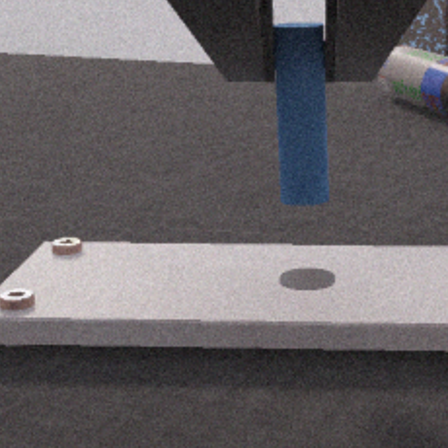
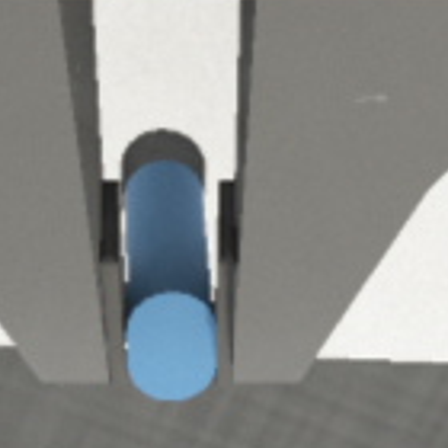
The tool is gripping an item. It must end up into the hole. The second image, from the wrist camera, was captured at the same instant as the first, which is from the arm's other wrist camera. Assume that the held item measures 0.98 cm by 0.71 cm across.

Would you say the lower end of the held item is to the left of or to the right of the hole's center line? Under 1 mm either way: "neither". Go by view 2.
neither

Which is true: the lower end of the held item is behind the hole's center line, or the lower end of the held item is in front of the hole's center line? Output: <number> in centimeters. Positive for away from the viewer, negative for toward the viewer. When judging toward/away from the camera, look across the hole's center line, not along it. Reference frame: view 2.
-0.32

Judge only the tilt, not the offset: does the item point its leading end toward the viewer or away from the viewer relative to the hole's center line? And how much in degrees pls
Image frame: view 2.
0 degrees

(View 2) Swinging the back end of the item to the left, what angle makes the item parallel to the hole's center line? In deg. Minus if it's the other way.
2

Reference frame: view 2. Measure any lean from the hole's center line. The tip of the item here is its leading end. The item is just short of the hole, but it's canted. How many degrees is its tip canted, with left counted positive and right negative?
+2°
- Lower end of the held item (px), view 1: (305, 197)
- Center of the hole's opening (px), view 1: (307, 278)
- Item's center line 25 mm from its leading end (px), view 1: (298, 26)
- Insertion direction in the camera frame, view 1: [0.00, 0.98, 0.18]
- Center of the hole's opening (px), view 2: (162, 182)
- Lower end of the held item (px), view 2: (164, 210)
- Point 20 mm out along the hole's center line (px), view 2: (159, 275)
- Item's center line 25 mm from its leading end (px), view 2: (171, 345)
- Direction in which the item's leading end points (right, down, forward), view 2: [-0.04, -0.54, 0.84]
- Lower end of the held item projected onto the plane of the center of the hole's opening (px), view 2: (165, 151)
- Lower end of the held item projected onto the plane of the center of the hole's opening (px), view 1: (305, 285)
